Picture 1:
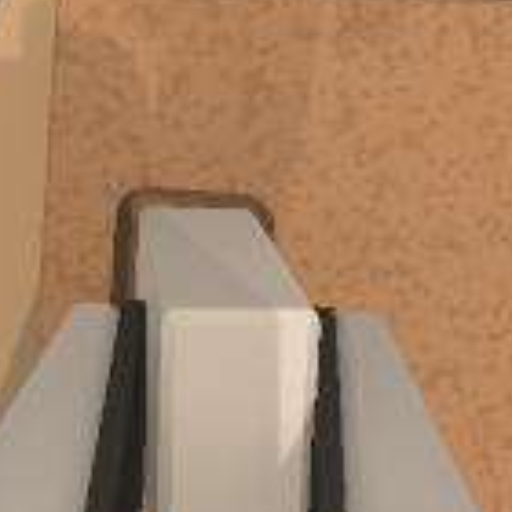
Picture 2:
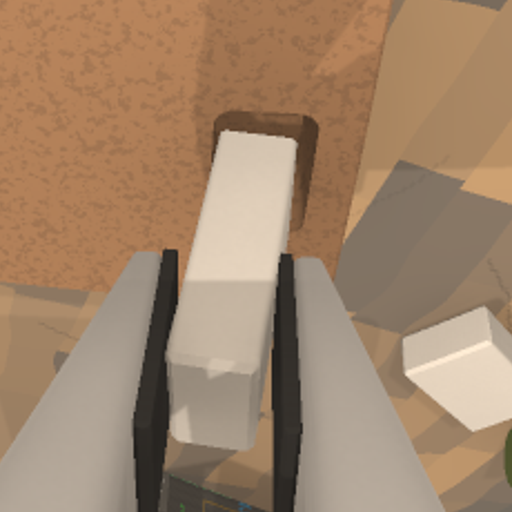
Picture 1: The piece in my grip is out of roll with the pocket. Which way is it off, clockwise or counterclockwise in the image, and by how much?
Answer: Counterclockwise, by 2°.
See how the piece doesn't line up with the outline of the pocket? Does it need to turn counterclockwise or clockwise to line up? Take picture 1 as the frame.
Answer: clockwise
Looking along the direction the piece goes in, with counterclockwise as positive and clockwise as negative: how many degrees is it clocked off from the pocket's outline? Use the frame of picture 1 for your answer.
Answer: 2°
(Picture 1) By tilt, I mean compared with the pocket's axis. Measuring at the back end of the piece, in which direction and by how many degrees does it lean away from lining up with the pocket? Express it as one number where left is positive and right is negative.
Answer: -7°
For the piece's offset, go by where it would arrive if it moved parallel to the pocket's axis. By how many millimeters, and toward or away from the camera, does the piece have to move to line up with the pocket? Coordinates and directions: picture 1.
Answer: 0.6 mm away from the camera.
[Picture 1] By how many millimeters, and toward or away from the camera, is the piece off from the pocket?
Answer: 0.6 mm toward the camera.
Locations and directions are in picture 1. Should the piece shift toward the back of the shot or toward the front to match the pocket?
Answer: Toward the back
